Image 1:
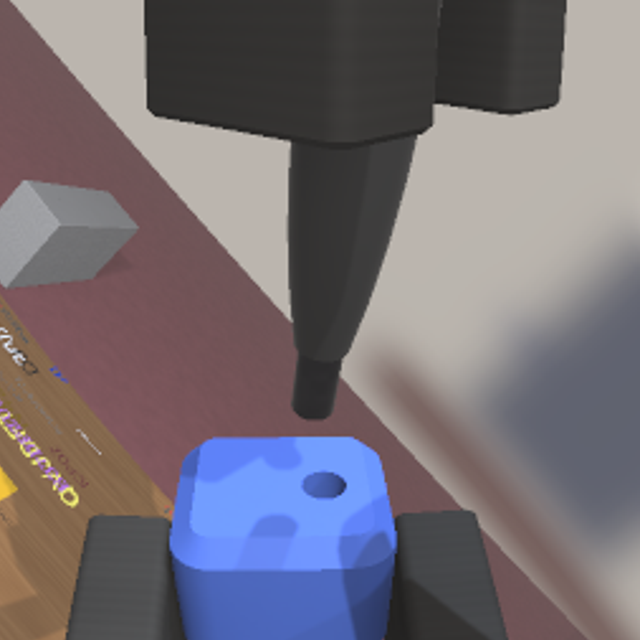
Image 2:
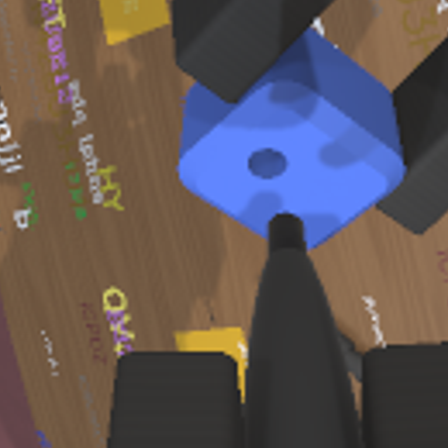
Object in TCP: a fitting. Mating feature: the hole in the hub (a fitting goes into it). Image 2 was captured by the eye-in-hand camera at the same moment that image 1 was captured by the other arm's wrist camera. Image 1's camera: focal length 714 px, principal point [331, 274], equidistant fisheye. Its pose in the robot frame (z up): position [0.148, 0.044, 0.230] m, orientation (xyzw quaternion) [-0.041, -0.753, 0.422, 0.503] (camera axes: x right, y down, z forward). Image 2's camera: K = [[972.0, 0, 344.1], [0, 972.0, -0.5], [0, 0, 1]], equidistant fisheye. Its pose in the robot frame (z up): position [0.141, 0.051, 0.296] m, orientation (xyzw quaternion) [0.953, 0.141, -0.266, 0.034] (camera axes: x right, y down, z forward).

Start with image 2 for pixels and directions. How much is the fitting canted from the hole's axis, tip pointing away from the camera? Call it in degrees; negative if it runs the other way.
10
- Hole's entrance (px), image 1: [324, 485]
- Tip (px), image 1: [312, 407]
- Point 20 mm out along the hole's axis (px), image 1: [327, 309]
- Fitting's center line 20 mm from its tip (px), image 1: [341, 213]
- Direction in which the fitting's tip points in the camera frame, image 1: [-0.13, 0.86, 0.50]
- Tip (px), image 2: [285, 227]
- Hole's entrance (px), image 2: [267, 163]
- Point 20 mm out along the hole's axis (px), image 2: [268, 293]
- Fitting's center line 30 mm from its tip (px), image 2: [301, 430]
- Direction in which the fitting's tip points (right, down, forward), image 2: [-0.09, -0.36, 0.93]
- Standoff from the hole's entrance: 10.5 mm
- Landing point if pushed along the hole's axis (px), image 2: [283, 163]
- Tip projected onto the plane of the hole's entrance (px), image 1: [311, 493]
